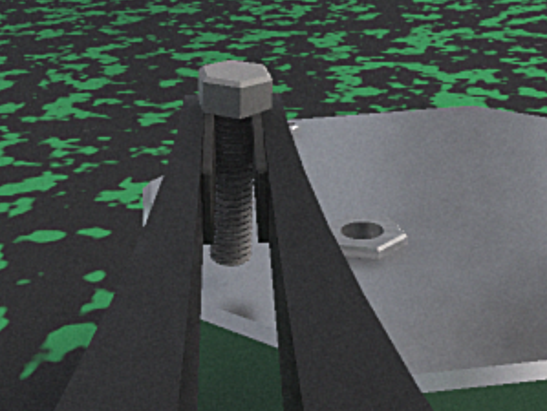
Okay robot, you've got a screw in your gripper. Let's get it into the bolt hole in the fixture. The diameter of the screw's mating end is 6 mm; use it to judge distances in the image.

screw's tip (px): [230, 256]
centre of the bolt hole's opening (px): [362, 230]
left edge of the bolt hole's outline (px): [340, 231]
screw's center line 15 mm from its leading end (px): [233, 155]
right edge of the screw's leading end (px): [251, 257]
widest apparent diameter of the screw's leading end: 41 px
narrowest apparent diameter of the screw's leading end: 20 px
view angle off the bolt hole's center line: 66°
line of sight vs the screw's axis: 62°
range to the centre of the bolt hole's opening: 16.5 cm
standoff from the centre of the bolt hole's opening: 3 mm
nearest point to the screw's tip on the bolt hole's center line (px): [361, 213]
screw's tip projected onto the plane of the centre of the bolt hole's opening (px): [231, 274]
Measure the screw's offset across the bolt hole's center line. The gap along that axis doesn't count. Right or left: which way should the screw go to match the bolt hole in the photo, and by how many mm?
Right, 19 mm
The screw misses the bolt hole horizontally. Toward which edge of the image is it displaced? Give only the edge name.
left
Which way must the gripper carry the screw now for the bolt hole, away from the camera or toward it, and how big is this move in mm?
Away from the camera, 13 mm.
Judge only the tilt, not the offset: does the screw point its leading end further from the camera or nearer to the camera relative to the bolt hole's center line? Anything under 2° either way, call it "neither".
further
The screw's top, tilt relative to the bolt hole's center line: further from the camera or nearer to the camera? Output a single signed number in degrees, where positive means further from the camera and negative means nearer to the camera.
-3
